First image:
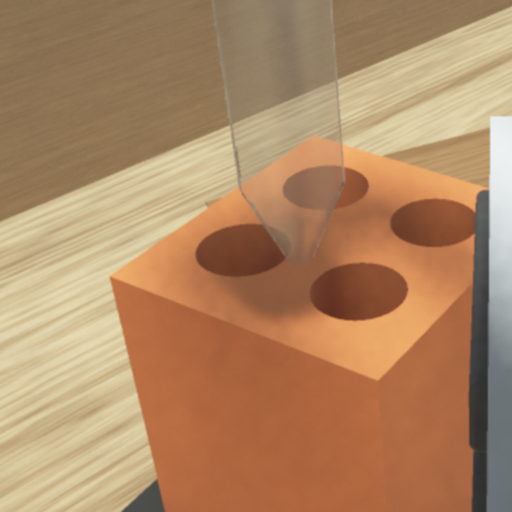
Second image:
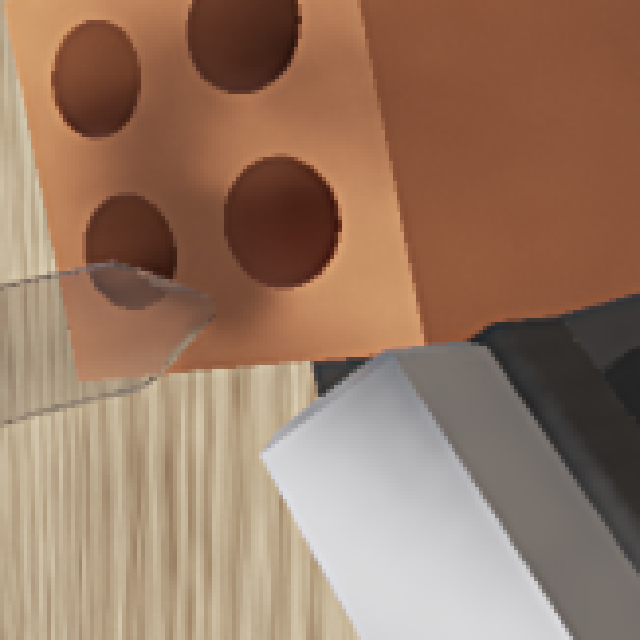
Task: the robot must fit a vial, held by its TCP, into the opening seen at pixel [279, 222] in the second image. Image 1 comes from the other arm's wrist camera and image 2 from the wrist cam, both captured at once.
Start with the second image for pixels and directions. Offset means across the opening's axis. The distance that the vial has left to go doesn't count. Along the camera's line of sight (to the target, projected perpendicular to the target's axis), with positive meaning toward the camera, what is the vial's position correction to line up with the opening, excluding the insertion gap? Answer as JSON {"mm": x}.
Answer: {"mm": 4.3}
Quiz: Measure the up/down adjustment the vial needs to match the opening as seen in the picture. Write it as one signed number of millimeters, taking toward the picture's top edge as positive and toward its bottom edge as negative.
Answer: +7.1 mm
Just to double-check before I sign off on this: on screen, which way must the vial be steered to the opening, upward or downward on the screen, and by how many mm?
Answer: Upward, 7.1 mm
